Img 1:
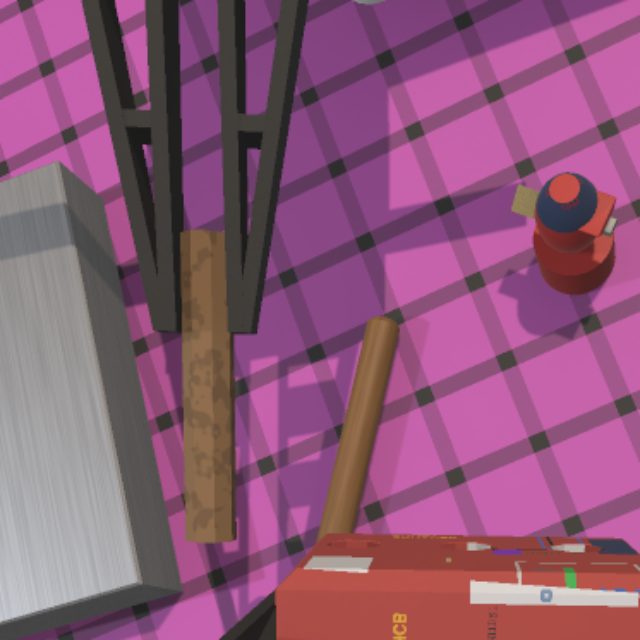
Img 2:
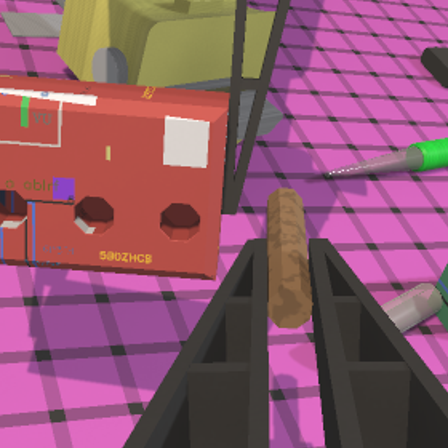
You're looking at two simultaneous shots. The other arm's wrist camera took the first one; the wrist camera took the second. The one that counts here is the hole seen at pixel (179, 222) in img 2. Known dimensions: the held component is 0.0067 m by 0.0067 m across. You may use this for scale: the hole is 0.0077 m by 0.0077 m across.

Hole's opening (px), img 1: [354, 543]
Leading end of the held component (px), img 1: [211, 540]
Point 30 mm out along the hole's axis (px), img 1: [353, 339]
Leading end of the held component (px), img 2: [284, 204]
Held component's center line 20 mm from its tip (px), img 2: [286, 247]
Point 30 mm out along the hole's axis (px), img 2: [164, 285]
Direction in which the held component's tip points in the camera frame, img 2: [0.00, -0.39, 0.92]
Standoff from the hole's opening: 1.1 mm
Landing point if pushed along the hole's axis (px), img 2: [284, 202]
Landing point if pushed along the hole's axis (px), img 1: [211, 547]
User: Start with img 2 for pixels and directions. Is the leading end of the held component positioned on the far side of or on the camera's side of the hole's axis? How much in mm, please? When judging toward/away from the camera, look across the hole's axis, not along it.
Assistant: Camera's side, 6.2 mm
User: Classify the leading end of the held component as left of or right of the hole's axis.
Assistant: Right
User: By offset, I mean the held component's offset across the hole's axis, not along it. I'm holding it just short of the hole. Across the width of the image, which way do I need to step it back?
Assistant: To the left.
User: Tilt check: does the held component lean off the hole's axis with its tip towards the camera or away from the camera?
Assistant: Towards
